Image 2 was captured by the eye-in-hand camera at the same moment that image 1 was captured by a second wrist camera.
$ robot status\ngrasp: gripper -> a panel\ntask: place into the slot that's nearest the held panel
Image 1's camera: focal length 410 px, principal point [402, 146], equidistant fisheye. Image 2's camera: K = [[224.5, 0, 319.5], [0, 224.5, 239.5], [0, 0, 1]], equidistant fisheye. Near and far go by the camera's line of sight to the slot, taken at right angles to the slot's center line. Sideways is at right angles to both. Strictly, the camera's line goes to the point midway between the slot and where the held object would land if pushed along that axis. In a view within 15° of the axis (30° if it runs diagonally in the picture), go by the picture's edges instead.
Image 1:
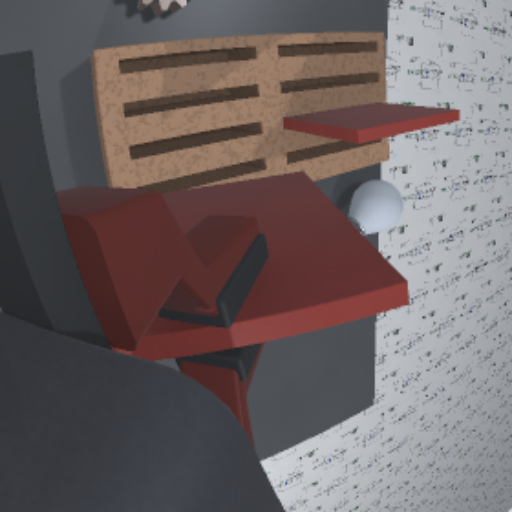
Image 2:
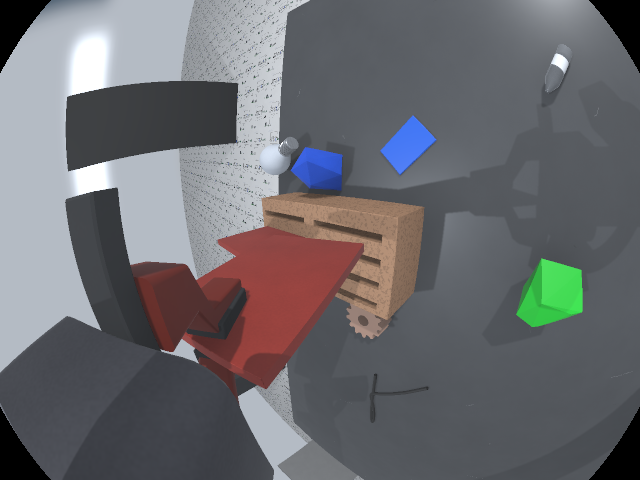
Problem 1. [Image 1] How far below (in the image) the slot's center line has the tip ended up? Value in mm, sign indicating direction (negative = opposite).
-0.6
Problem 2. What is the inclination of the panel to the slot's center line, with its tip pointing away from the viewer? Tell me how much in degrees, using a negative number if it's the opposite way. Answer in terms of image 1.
+16.4
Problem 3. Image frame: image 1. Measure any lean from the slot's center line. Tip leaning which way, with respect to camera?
Away from the camera.
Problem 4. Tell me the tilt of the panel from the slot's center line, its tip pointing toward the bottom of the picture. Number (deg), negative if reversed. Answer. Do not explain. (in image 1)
-12.5
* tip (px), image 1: [225, 189]
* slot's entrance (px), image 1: [204, 177]
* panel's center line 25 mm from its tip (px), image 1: [226, 209]
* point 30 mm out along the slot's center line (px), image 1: [228, 193]
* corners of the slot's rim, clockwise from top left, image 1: [135, 187], [265, 157], [267, 169], [138, 200]
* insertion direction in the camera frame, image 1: [-0.71, -0.13, 0.69]
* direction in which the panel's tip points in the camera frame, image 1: [-0.42, -0.16, 0.90]
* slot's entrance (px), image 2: [343, 230]
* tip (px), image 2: [315, 242]
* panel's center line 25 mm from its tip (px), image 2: [295, 258]
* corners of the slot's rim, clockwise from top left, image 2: [313, 219], [382, 234], [381, 243], [313, 226]
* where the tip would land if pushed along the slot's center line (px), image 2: [344, 231]
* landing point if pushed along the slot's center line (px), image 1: [203, 175]
